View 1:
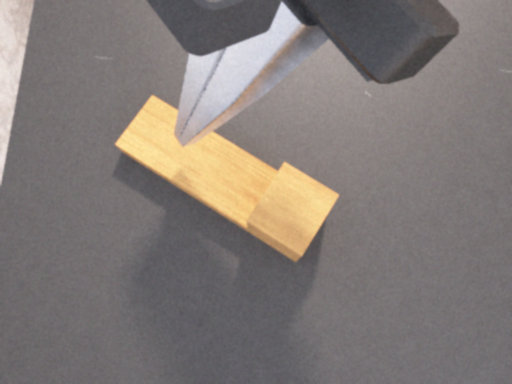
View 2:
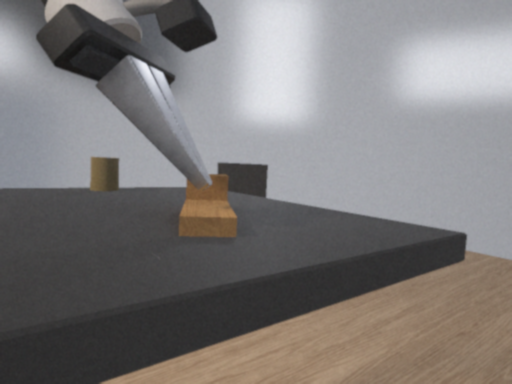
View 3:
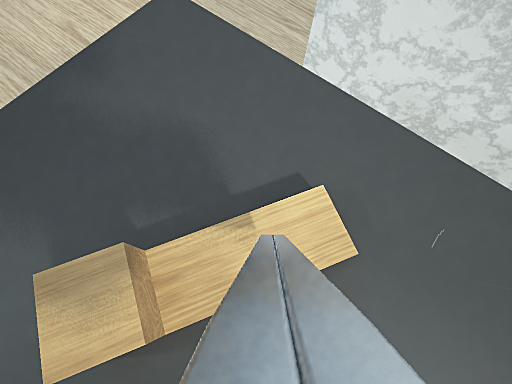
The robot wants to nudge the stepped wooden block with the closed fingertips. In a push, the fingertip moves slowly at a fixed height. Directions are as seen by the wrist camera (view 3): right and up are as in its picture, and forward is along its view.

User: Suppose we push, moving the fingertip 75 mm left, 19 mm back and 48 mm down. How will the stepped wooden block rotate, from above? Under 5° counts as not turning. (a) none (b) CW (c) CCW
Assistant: b
